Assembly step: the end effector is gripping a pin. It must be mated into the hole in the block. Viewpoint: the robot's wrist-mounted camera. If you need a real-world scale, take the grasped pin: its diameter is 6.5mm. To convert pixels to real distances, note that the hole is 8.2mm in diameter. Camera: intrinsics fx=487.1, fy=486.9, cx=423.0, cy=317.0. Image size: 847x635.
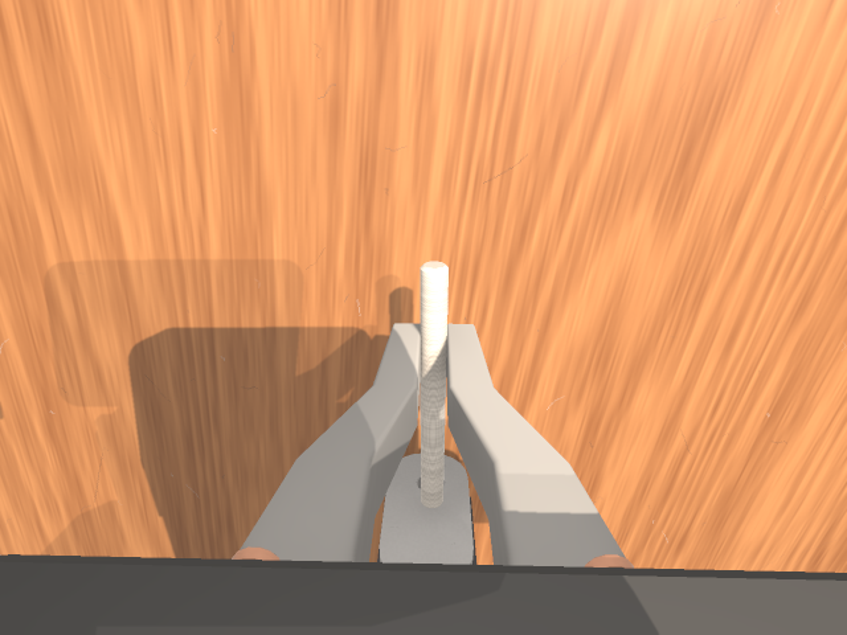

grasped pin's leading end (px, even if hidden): (431, 501)
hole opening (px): (430, 482)
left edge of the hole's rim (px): (417, 481)
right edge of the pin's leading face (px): (440, 501)
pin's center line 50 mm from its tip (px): (433, 351)
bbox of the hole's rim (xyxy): [417, 472, 443, 491]
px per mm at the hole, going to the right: 3.2
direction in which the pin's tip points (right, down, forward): [0.00, 0.90, 0.43]
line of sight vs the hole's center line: 46 deg
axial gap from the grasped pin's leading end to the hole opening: 2.4 mm
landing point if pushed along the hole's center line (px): (431, 507)
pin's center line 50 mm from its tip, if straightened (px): (433, 351)
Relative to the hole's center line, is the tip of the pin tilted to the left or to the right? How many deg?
0 deg
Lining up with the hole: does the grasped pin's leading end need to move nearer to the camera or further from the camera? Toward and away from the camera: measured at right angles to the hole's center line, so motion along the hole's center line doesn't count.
further
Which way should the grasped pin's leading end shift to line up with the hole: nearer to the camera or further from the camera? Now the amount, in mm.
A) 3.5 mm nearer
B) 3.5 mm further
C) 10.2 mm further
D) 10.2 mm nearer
C
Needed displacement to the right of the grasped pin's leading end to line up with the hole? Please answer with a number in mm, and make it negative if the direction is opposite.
-0.4
